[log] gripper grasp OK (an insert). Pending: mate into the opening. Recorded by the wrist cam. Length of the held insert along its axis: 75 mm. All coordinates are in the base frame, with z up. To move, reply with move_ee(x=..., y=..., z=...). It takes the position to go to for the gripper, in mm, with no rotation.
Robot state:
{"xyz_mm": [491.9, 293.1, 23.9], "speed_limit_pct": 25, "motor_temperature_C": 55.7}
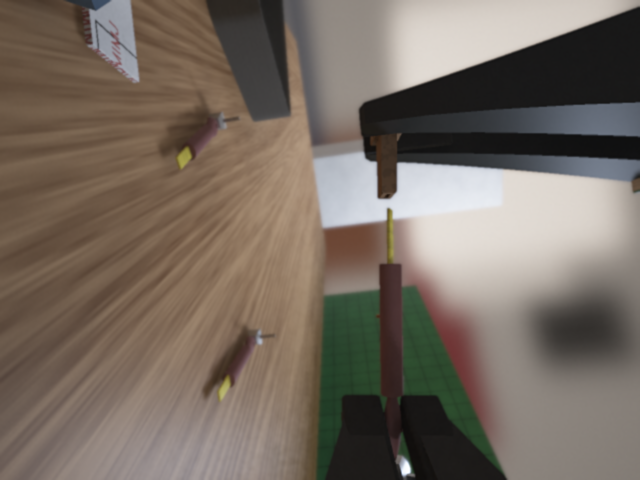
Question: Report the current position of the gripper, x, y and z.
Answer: [491.9, 293.1, 23.9]
